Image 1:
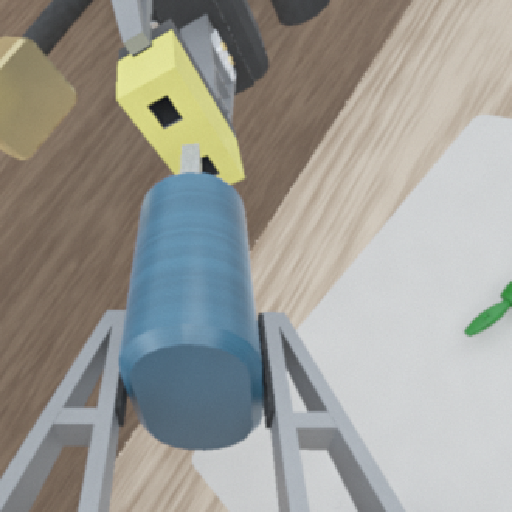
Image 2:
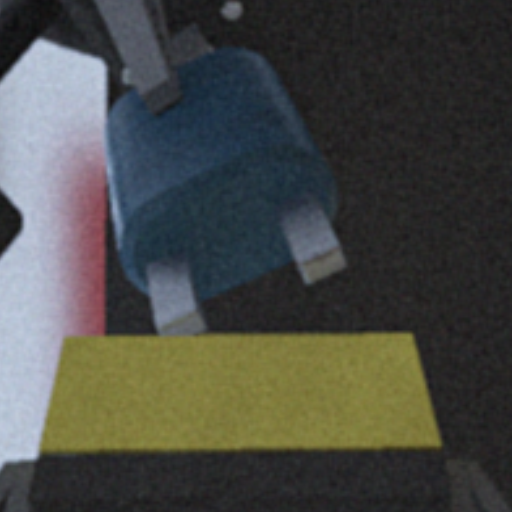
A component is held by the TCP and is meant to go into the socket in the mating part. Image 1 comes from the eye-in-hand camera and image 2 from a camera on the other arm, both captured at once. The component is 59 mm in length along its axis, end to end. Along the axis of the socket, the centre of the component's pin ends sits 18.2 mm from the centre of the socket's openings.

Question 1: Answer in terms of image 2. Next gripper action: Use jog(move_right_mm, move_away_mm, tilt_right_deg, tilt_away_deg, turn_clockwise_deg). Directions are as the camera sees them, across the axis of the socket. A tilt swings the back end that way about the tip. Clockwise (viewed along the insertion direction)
jog(-2.2, -0.6, 10, 0, -22)
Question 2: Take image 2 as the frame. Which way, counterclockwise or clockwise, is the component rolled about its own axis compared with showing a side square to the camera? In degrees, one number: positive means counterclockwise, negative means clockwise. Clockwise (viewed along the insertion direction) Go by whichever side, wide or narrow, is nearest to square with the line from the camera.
-7
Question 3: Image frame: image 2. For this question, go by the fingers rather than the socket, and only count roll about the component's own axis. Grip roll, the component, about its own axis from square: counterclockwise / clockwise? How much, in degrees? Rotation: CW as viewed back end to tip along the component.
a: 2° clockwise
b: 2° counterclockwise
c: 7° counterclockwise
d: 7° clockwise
c
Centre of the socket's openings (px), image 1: [186, 142]
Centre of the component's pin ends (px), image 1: [196, 193]
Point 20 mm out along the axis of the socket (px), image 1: [191, 194]
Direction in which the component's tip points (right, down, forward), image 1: [0.02, -0.69, 0.73]
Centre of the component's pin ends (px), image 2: [252, 299]
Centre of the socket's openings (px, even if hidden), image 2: [238, 386]
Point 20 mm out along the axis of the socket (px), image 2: [236, 288]
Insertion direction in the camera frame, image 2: [0.01, 0.68, -0.73]
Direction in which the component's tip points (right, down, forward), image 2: [0.19, 0.67, -0.72]
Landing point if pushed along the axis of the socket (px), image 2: [255, 389]
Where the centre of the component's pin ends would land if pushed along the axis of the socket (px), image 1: [191, 147]
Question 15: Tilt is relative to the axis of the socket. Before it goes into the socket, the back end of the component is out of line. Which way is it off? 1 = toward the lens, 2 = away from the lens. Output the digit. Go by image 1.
1
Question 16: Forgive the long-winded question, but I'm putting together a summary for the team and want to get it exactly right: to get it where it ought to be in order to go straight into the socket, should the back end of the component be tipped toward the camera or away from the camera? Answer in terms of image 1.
Away
